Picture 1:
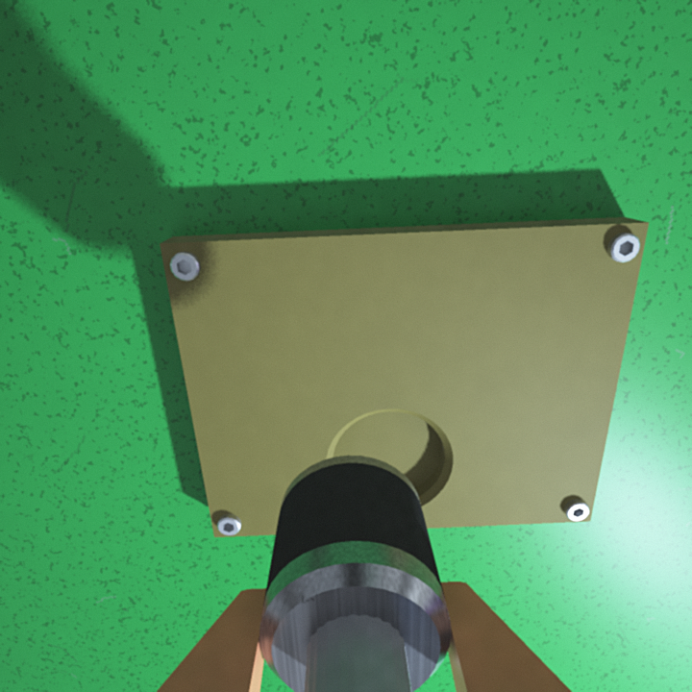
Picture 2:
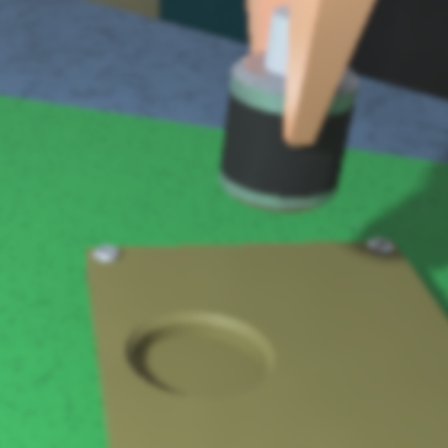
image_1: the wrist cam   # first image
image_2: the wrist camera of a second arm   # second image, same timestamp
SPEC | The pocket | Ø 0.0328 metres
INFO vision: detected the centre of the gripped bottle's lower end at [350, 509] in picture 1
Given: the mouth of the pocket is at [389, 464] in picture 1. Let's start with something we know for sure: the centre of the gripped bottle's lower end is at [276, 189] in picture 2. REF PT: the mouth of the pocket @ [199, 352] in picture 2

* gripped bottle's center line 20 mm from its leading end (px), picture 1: [353, 591]
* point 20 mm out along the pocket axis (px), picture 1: [397, 513]
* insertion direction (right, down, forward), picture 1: [-0.02, -0.38, 0.93]
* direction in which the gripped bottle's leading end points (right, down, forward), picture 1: [-0.02, -0.33, 0.94]
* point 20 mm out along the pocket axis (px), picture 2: [204, 282]
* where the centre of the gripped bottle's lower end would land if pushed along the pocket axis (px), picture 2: [260, 324]
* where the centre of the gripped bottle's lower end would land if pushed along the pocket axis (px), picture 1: [347, 412]
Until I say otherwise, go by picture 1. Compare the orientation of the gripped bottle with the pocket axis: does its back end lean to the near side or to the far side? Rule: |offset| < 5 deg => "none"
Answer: none
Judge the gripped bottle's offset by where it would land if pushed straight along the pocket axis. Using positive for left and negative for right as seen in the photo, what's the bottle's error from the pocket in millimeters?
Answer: +10 mm
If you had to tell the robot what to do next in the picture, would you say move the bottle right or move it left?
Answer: I'd say move it right.
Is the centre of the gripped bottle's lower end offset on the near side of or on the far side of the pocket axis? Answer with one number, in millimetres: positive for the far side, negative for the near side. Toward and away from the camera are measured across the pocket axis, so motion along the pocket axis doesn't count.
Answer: -18
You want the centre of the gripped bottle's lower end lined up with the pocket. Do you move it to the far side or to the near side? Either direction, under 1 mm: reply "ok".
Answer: far side
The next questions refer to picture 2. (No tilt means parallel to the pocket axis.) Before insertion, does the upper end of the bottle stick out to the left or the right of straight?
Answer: right
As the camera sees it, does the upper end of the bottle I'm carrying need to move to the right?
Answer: No
